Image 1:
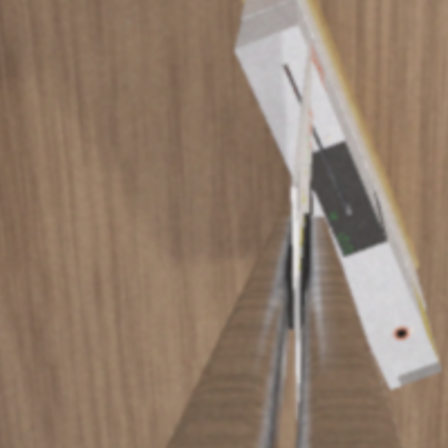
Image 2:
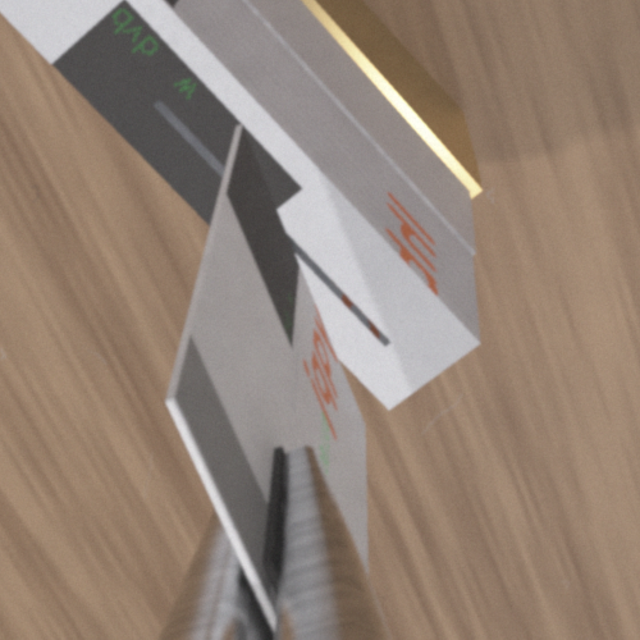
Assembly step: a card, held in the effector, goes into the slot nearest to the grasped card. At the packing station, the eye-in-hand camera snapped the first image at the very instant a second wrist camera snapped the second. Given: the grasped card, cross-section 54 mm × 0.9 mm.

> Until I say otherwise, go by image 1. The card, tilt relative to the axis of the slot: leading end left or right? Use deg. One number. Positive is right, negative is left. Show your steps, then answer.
Leading end at (310, 131)
50 mm back along its center line: (304, 218)
If it were straight, that would be at (315, 214)
The difference has a component of 11.6 px left
At about 4.31 px/mm, that's 11.6 / 4.31 = 2.7 mm
Its back end leans asin(2.7 / 50) = 3° that way, so its leading end points right
Final answer: 3
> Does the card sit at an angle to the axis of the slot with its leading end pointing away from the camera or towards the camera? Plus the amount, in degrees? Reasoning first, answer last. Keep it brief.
If it were straight, the card would be seen about 23° from end-on
It's seen about 24° from end-on
Its back end leans 24 - 23 = 1° away from the camera, so its leading end points towards the camera
Final answer: 1 degree towards
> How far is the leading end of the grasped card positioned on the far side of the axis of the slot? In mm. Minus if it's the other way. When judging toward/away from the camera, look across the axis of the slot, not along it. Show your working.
Image 1: leading end at (310, 131), slot at (318, 142)
Image 2: leading end at (303, 281), slot at (276, 228)
Let g be the gap along the axis, d the offset away from image 1's camera, and s the offset to the right in image 1
s ≈ -2.2 mm
In image 1 it looks -3.5 mm out along the axis: 0.4 g + 0.92 d + 0.01 s = -3.5
In image 2 it looks 7.2 mm out along the axis: 0.4 g - 0.74 d + 0.54 s = 7.2
Solving: g = 7.7 mm, d = -7.1 mm
Final answer: -7.1
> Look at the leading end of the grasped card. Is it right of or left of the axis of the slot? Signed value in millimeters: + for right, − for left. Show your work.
Leading end at (310, 131), slot at (318, 142)
Gap along the axis ≈ 7.7 mm
Pushed straight in, it lands at (310, 121)
Its miss has a component of 7.0 px left
Scale that way ≈ 3.26 px/mm
Offset = 7.0 / 3.26 = 2.1 mm
Final answer: -2.1
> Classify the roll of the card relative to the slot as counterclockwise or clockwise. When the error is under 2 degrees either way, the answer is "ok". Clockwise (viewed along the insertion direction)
clockwise
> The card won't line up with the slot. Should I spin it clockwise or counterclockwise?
Spin it 21° counterclockwise.
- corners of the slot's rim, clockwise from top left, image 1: (283, 67), (288, 66), (350, 211), (346, 212)
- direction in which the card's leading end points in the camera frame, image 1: [-0.03, -0.38, 0.92]
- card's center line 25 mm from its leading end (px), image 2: (298, 353)
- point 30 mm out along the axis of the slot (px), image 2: (257, 313)
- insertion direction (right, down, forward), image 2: [0.01, -0.41, 0.91]
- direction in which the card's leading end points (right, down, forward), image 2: [-0.03, -0.38, 0.92]
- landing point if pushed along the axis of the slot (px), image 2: (307, 261)
